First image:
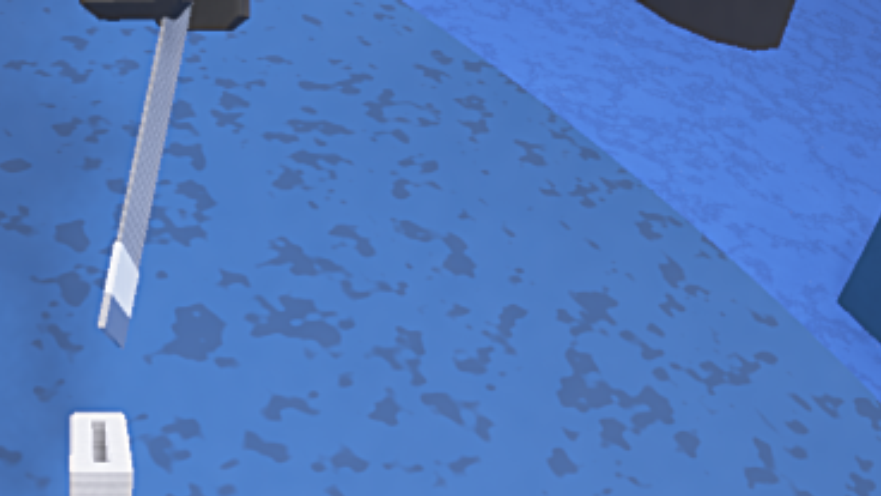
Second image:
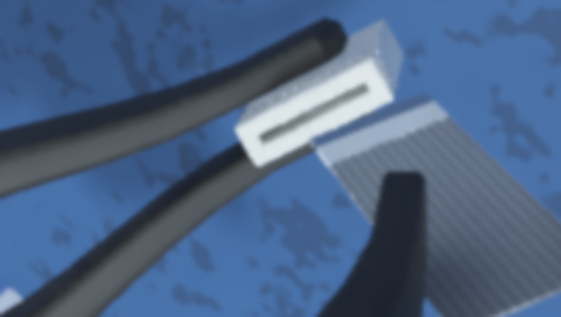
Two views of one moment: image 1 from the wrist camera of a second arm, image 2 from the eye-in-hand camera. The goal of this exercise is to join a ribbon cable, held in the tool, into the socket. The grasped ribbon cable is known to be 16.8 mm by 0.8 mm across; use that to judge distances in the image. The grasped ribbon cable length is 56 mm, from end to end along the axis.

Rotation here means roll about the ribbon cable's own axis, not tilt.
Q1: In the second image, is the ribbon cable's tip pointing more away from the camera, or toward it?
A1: Away
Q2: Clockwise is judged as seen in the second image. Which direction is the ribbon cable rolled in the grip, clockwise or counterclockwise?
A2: Counterclockwise
